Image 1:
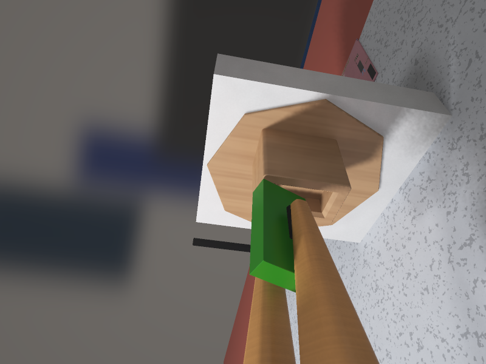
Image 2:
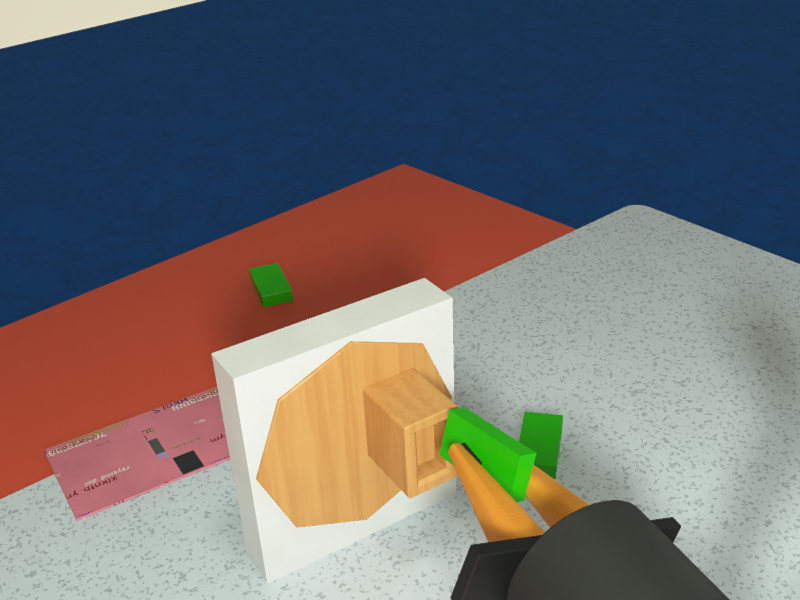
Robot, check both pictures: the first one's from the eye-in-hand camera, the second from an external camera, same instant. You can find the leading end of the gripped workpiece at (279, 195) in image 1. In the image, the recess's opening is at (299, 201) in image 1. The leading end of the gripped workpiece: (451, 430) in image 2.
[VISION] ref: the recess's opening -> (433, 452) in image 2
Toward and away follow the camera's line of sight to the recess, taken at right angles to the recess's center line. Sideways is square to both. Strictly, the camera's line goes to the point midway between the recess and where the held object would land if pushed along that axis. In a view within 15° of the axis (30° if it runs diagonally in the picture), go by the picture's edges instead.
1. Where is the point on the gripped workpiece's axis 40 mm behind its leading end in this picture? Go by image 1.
(283, 272)
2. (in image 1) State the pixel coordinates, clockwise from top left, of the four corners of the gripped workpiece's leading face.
(263, 178), (305, 198), (293, 211), (252, 192)
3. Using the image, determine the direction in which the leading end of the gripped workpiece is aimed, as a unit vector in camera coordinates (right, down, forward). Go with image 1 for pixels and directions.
[0.05, -0.62, 0.79]
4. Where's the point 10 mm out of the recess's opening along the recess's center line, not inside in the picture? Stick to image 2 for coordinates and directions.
(447, 465)
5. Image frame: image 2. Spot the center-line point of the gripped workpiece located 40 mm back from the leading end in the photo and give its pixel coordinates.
(518, 476)
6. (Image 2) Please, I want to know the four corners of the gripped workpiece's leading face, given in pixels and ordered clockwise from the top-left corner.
(448, 409), (464, 407), (453, 451), (438, 454)
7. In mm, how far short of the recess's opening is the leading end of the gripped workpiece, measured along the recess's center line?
4.3 mm
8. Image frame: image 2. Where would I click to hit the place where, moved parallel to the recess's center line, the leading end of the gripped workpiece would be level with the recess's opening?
(445, 425)
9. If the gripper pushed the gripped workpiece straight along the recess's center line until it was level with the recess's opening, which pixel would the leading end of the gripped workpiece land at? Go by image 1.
(278, 188)
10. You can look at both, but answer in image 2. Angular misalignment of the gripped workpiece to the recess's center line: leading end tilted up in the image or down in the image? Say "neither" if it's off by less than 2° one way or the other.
Down
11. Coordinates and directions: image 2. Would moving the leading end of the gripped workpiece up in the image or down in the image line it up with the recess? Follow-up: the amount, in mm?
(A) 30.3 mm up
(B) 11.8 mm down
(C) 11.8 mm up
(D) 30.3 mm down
B
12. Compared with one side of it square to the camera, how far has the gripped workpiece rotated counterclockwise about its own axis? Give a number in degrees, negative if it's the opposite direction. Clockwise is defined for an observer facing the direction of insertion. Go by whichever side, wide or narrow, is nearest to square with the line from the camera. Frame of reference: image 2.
+31
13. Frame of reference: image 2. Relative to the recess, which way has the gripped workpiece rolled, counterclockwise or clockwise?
Clockwise
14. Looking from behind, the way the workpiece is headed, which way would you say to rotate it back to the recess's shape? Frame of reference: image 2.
Counterclockwise.
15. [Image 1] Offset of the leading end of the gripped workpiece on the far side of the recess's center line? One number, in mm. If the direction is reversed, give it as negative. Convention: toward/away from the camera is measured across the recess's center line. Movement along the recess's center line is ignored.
-10.0
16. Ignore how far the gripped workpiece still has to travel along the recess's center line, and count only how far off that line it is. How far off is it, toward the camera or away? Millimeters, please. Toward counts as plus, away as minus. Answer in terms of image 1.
+10.0 mm
